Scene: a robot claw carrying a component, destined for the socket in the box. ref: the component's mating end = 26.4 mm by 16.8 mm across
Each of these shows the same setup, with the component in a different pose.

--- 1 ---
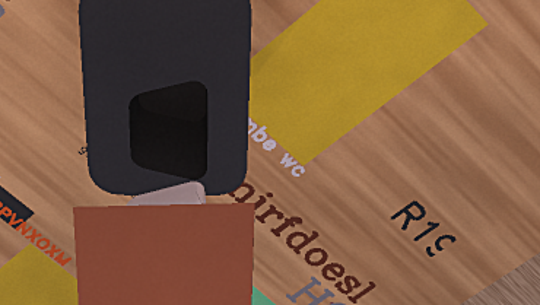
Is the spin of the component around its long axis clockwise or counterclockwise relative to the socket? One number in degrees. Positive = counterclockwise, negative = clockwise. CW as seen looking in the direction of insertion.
0.0
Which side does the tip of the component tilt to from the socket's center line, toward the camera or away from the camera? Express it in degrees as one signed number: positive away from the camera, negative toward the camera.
+1.8

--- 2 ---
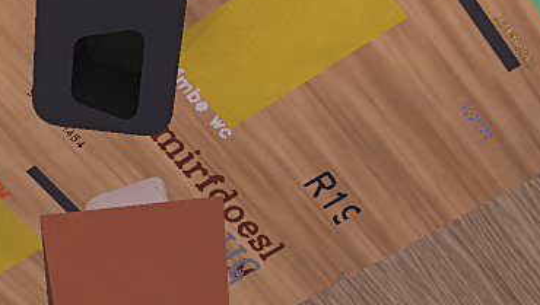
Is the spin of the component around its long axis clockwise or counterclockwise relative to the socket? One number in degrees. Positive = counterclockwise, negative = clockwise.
+6.7
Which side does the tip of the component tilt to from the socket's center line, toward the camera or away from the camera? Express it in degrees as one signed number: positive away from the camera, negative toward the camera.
+3.0

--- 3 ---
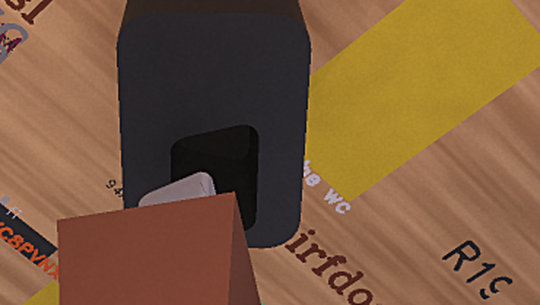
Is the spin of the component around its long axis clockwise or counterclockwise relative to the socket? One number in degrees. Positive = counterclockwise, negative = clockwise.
+11.9
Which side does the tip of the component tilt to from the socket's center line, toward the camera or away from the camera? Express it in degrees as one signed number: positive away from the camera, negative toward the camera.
+0.1

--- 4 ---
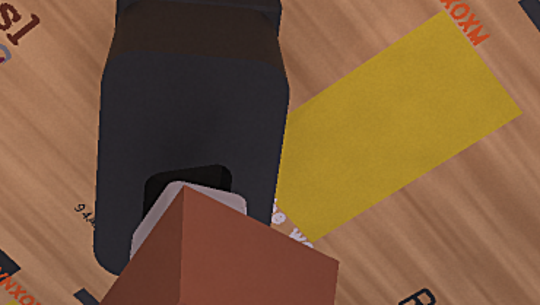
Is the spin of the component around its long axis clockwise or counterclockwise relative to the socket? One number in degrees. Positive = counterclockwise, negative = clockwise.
-25.4
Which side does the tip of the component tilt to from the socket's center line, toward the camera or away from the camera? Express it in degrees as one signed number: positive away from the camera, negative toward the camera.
-1.4
